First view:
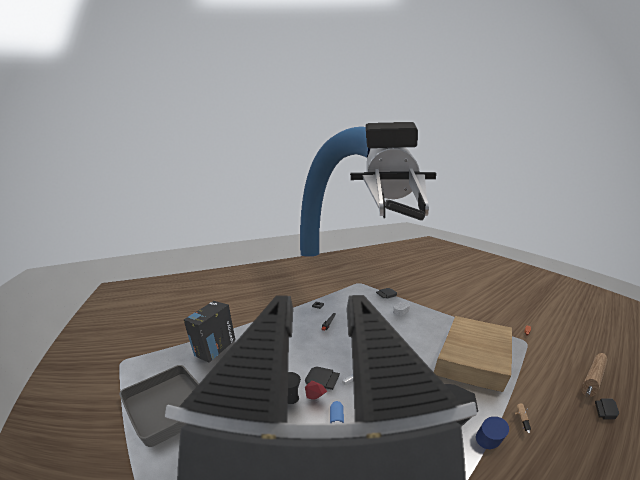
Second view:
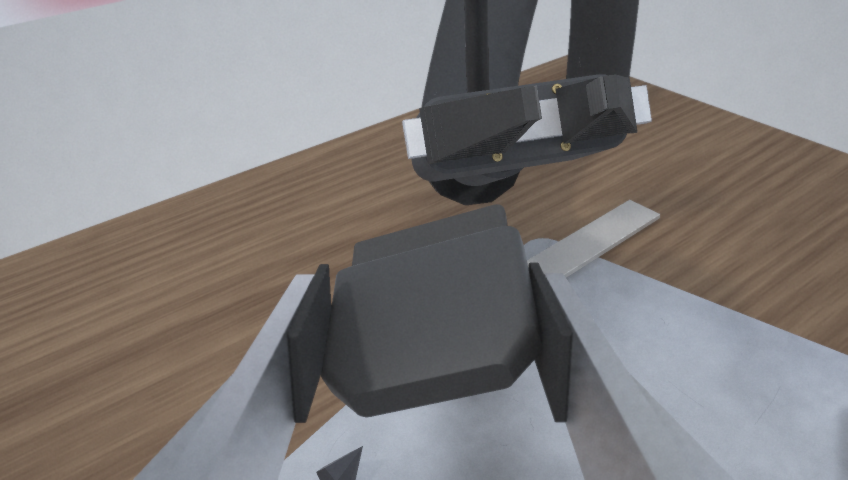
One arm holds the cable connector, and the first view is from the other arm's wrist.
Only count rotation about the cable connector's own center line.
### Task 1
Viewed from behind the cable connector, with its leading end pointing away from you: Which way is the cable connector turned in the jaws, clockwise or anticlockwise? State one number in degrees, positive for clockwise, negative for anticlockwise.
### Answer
-19
